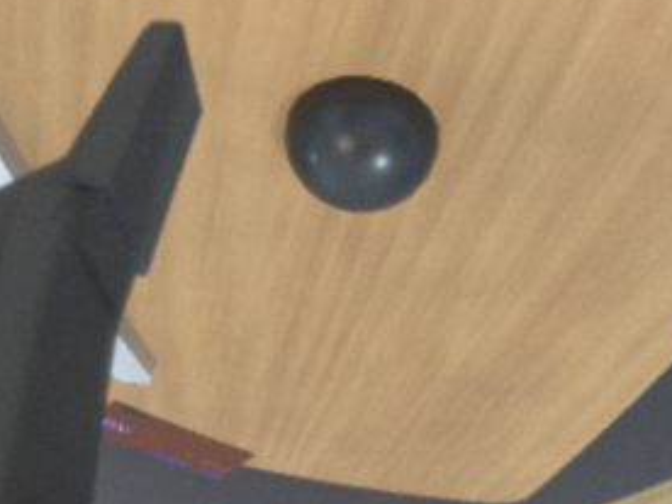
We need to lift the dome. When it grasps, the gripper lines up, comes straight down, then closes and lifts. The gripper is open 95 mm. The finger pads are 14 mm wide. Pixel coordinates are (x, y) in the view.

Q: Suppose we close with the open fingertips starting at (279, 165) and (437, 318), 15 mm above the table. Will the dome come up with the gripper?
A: No.
